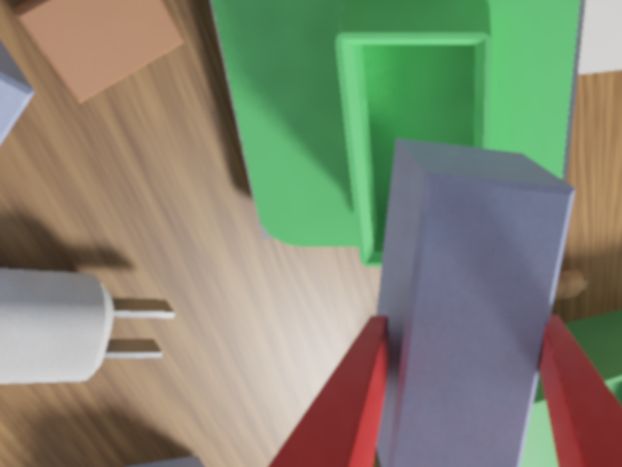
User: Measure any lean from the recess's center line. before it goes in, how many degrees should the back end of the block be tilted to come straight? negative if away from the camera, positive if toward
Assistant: -22.6°

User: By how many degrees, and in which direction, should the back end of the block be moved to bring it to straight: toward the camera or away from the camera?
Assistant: 22.6°, away from the camera

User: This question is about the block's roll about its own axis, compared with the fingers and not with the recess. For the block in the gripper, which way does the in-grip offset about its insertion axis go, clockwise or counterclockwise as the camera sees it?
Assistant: clockwise

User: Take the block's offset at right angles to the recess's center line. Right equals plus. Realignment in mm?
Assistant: -5 mm

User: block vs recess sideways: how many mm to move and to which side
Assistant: 5 mm, left

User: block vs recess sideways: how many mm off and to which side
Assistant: 5 mm, right

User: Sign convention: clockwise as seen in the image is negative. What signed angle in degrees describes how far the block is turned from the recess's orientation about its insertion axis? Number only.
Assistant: -10.9

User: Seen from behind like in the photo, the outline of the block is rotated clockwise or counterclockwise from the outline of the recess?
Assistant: clockwise

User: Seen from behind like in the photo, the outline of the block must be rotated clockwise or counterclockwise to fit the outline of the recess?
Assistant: counterclockwise

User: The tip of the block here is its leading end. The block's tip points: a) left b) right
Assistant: a

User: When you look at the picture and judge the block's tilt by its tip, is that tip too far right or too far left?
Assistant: The tip is too far left.

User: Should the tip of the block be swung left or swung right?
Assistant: It should be swung right.
